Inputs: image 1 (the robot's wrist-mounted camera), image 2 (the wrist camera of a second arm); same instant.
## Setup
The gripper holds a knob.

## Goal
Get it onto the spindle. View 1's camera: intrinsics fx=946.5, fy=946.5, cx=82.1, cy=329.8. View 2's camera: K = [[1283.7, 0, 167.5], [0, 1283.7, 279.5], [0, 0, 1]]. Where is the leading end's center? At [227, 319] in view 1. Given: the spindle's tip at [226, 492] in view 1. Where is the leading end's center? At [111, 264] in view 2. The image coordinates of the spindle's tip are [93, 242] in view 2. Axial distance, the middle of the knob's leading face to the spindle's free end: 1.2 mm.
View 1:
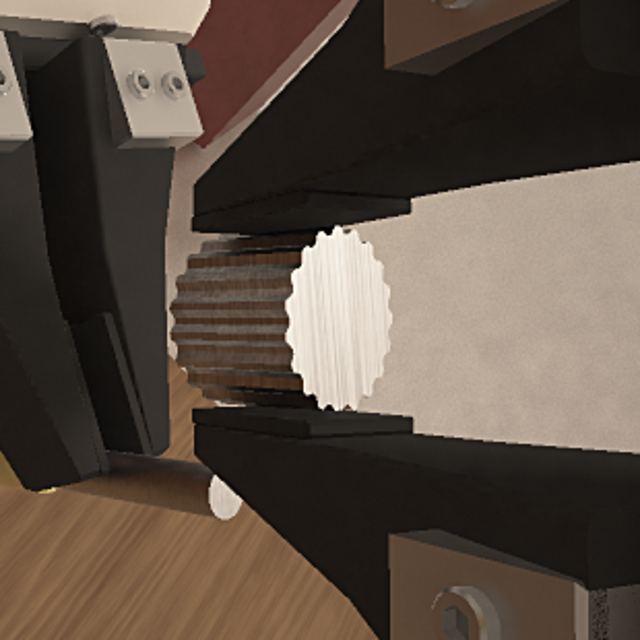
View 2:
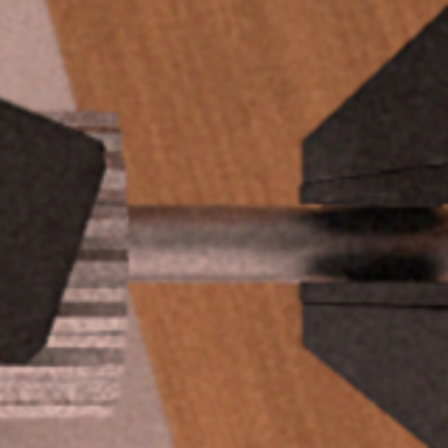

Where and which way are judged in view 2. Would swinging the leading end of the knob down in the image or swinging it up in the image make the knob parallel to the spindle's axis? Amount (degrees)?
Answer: 0 deg

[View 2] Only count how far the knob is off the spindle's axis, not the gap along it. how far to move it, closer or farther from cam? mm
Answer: farther, 23.9 mm

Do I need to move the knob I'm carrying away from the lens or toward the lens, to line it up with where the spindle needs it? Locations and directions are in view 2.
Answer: I need to move it away from the lens.

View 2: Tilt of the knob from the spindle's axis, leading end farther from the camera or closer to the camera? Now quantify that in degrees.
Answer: 1 deg closer
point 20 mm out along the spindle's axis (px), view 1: [352, 512]
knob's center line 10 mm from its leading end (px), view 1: [287, 320]
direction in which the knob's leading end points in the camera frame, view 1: [-0.66, -0.01, 0.75]
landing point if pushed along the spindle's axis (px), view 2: [127, 264]
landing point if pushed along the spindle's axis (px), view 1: [220, 320]

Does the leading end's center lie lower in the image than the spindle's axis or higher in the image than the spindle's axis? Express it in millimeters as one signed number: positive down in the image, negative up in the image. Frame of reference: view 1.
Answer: -23.7

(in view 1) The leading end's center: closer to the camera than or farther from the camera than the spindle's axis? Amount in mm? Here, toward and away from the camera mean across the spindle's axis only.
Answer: 3.5 mm closer

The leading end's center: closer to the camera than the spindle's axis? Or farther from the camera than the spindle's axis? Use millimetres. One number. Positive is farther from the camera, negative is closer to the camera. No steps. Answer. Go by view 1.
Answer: -3.5
